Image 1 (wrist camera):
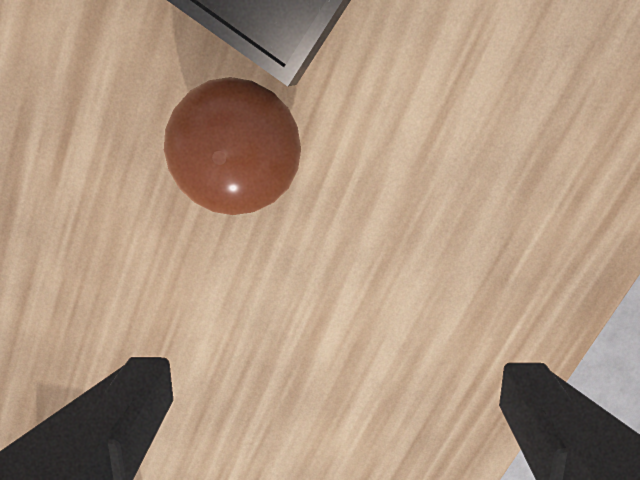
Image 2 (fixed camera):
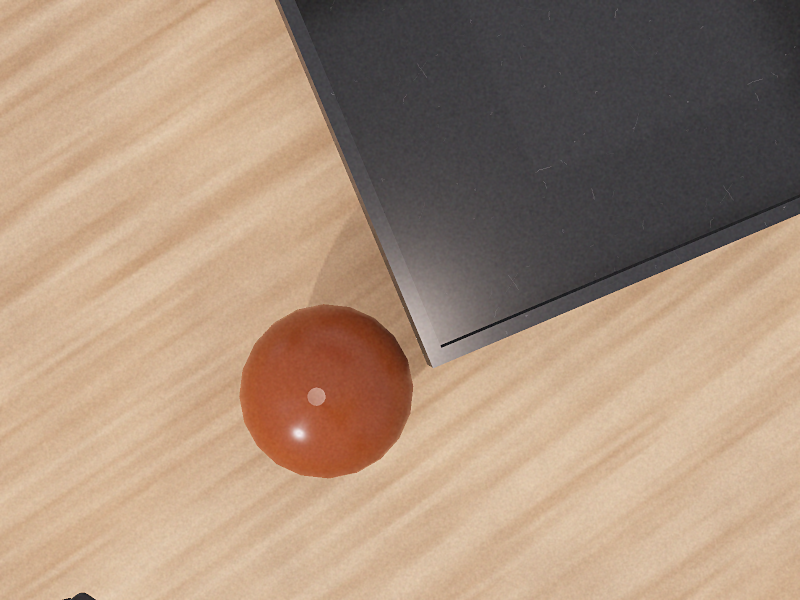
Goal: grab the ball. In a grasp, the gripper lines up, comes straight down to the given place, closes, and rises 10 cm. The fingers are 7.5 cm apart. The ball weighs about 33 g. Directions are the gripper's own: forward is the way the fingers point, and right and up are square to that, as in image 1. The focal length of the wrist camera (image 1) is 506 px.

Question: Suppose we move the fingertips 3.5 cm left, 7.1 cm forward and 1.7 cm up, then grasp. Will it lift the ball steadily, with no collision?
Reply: No.
